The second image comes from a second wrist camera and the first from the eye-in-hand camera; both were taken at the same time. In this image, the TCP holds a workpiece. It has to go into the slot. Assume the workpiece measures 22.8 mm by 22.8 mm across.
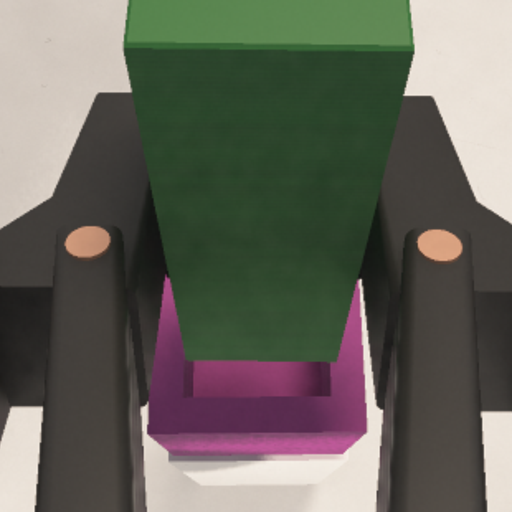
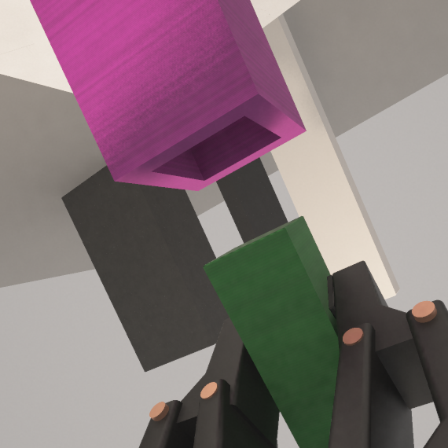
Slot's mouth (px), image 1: [256, 322]
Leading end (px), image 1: [262, 290]
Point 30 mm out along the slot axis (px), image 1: [255, 280]
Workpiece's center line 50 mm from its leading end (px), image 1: [265, 121]
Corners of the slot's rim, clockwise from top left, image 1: [186, 252], [325, 251], [331, 395], [182, 397]
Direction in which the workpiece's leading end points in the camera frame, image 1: [-0.01, 0.54, 0.84]
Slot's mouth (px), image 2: [221, 153]
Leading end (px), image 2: [256, 239]
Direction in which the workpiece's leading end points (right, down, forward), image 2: [-0.43, -0.88, -0.21]
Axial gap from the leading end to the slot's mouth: 23 mm
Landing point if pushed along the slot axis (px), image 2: [218, 155]
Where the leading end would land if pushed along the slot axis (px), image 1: [262, 321]
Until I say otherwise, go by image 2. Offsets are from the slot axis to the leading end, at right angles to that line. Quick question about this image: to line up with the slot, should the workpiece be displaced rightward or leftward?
It should be displaced rightward.
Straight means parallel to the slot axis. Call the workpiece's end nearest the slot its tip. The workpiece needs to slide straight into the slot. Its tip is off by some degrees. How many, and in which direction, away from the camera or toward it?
8 degrees, toward the camera.
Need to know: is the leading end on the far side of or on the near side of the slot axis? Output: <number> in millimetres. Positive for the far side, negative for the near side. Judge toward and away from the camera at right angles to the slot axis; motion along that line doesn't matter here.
0
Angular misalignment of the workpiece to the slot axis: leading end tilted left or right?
Left
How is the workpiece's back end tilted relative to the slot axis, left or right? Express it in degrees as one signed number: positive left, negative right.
-2
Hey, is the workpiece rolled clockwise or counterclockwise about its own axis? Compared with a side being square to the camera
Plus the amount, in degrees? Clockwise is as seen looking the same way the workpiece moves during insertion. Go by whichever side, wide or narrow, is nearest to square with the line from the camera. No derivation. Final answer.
Counterclockwise, 19°
